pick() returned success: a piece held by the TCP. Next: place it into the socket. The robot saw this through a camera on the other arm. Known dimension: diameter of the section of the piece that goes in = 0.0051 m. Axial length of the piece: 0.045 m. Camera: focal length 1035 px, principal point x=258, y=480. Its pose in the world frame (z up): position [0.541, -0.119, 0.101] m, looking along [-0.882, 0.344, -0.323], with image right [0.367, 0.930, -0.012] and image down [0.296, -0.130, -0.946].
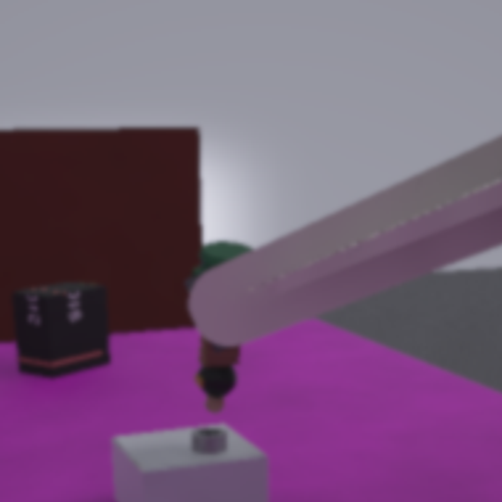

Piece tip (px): x=214, y=409
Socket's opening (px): x=209, y=432
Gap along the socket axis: 5 mm
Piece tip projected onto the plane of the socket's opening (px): x=214, y=426
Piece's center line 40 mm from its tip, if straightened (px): x=210, y=259
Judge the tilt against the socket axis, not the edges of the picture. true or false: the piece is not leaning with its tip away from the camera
false
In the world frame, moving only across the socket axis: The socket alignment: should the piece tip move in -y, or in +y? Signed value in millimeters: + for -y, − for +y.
+3
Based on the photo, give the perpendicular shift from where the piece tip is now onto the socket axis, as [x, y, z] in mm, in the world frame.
[4.4, -3.1, 0.0]
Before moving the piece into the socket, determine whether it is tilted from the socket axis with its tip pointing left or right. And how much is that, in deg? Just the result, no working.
Left, 6.2°
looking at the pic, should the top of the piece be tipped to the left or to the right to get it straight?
left
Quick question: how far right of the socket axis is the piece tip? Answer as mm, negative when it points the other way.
+2
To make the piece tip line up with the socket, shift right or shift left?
Left
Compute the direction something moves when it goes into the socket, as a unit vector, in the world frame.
[0.00, 0.00, -1.00]
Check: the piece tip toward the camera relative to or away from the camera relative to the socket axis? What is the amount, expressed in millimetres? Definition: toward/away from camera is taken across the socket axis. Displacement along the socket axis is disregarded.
Unclear from this view: somewhere between 0 mm and 11 mm away. I'd look again from closer, or from another side.
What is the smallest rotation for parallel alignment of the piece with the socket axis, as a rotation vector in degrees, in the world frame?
[2, -14, 0]
